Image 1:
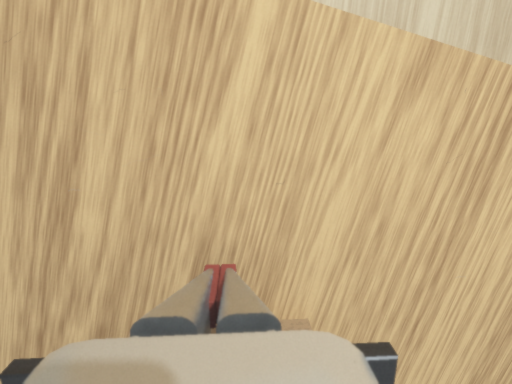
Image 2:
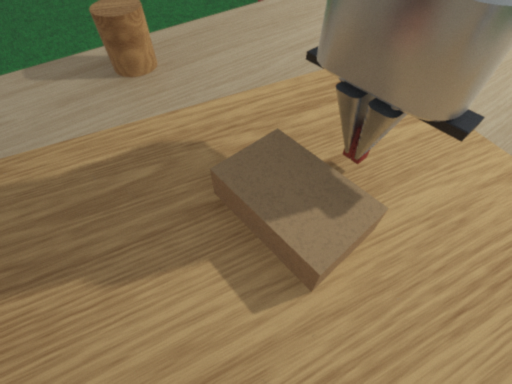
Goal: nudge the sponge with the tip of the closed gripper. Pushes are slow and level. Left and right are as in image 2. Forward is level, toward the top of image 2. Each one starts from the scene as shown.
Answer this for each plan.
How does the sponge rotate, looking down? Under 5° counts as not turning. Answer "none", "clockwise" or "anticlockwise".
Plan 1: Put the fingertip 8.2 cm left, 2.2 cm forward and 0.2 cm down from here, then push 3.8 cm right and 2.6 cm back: clockwise
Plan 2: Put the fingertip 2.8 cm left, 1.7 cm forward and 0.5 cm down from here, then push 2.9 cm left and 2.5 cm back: anticlockwise
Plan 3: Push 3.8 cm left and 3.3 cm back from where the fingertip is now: none
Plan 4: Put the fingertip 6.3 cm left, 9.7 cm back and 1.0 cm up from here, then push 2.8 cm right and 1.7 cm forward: anticlockwise
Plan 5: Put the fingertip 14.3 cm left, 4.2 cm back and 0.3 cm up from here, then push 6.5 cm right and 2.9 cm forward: clockwise
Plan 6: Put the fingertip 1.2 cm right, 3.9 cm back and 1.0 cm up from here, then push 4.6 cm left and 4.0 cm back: clockwise
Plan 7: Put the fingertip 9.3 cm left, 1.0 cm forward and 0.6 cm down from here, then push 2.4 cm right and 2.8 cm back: none
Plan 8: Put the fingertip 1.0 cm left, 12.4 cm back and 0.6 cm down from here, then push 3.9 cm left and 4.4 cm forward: clockwise
